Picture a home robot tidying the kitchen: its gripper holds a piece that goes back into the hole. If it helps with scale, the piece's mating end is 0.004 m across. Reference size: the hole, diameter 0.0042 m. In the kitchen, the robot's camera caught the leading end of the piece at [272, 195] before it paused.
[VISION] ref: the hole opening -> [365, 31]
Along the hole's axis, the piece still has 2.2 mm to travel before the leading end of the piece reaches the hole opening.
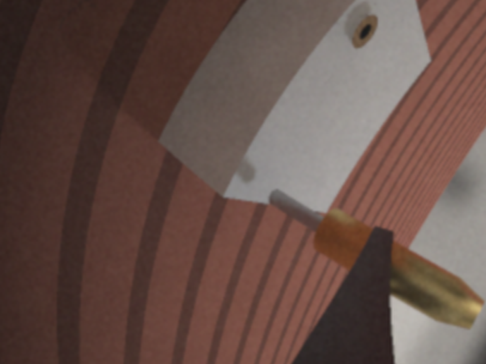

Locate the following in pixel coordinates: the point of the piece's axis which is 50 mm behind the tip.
[448, 299]
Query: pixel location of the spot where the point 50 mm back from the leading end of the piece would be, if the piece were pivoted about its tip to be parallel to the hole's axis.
[442, 311]
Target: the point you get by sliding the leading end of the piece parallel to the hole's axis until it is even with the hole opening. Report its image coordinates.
[266, 191]
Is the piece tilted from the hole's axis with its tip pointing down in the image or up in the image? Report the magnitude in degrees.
Down, 4 deg
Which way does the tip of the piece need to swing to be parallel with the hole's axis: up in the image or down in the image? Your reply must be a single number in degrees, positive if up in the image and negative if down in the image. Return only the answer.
4
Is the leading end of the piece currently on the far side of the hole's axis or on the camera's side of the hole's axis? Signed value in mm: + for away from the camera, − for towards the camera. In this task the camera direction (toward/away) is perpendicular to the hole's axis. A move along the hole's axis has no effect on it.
2
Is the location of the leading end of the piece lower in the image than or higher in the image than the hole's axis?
Lower
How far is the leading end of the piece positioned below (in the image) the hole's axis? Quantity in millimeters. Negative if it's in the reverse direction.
44
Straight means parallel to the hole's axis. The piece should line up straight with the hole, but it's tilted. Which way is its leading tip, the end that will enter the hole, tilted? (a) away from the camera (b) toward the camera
a
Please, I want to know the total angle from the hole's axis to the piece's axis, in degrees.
6 deg
